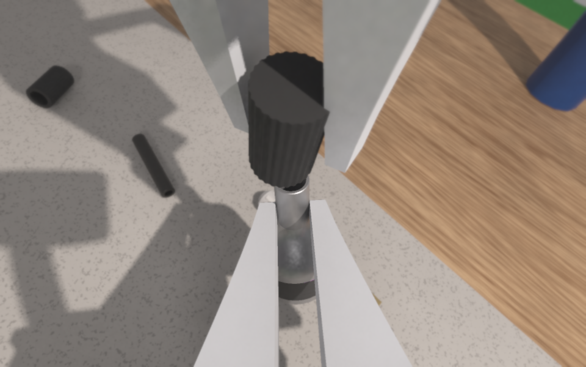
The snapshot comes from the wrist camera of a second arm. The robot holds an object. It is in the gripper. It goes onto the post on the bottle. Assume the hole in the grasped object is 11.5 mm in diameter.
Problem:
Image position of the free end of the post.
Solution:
x=291, y=179
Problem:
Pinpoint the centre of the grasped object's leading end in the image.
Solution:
x=281, y=157
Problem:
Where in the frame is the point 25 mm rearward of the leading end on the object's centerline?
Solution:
x=292, y=96
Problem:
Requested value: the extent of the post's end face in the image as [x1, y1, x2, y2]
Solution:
[273, 166, 309, 193]
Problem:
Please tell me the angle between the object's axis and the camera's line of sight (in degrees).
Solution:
28°
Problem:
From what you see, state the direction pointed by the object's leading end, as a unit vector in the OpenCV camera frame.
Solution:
[-0.11, 0.40, 0.91]
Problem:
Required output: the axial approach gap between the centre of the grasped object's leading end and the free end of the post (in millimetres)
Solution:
12.8 mm
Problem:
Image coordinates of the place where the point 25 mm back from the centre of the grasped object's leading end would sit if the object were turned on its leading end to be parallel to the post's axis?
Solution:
x=274, y=71
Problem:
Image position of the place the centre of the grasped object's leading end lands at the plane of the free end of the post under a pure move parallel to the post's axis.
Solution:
x=284, y=189
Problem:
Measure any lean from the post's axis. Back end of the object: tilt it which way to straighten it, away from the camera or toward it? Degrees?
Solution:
Away from the camera, 17°
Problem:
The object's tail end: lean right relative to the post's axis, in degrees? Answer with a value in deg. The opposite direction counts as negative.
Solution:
7
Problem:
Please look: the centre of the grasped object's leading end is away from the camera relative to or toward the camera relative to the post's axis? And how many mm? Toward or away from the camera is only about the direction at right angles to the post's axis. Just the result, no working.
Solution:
Toward, 3.4 mm
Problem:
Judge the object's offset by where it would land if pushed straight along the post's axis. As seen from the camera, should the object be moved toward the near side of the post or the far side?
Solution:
far
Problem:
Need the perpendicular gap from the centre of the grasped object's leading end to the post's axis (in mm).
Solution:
4.1 mm
